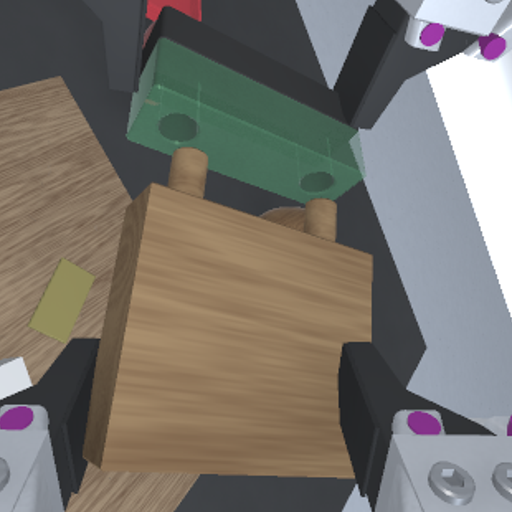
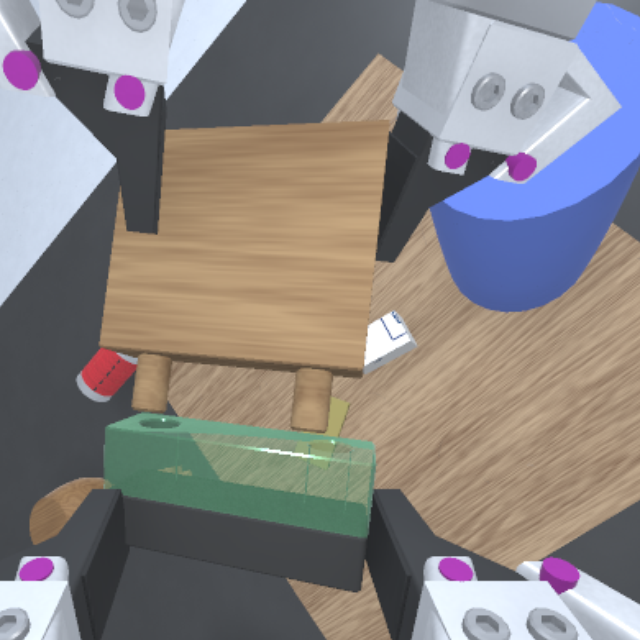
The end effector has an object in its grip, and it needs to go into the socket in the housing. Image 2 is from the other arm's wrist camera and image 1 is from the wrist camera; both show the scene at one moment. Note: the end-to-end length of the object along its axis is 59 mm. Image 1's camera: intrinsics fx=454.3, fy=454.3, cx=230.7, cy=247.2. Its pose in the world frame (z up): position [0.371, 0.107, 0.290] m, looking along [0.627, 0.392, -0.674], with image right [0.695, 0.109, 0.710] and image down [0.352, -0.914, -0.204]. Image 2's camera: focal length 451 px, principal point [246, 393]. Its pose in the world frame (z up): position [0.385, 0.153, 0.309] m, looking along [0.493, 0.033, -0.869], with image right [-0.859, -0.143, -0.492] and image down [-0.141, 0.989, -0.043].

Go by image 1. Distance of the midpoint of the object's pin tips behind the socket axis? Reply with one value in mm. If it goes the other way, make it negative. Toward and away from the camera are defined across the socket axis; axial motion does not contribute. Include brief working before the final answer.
Image 1: leading end at [261, 180], socket at [252, 158]
Image 2: leading end at [224, 421], socket at [241, 434]
Let g be the gap along the axis, d the offset away from image 1's camera, and s the offset to the right in image 1
s ≈ 1.7 mm
In image 1 it looks 5.0 mm out along the axis: 0.77 g + 0.64 d - 0.01 s = 5.0
In image 2 it looks 2.5 mm out along the axis: 0.97 g + 0.23 d - 0.08 s = 2.5
Solving: g = 1.2 mm, d = 6.4 mm
=> 6.4
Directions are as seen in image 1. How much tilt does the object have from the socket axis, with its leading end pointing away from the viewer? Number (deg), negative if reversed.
-10
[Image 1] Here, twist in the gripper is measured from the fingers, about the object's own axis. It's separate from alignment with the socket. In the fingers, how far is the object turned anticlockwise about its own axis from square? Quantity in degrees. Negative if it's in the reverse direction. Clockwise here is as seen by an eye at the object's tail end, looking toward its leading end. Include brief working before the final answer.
Across its leading end, its midline runs from [175, 148] to [332, 207]
Square in the fingers, that would run from [168, 171] to [354, 190]
So it's rolled about 29° clockwise
=> -29
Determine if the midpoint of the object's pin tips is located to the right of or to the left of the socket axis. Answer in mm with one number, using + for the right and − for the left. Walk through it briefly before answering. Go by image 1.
Leading end at [261, 180], socket at [252, 158]
Gap along the axis ≈ 1.2 mm
Pushed straight in, it lands at [260, 176]
Its miss has a component of 7.6 px to the right
Scale that way ≈ 4.51 px/mm
Offset = 7.6 / 4.51 = 1.7 mm
=> 1.7
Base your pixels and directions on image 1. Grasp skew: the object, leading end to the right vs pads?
Yes
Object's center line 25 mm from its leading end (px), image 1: [251, 287]
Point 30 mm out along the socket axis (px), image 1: [255, 285]
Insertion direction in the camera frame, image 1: [0.00, -0.87, 0.49]
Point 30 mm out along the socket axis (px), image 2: [252, 279]
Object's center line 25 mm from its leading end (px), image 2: [238, 304]
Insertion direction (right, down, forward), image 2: [-0.07, 0.98, 0.16]
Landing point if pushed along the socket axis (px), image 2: [224, 426]
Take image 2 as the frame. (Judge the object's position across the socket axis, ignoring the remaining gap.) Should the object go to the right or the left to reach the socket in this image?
The right
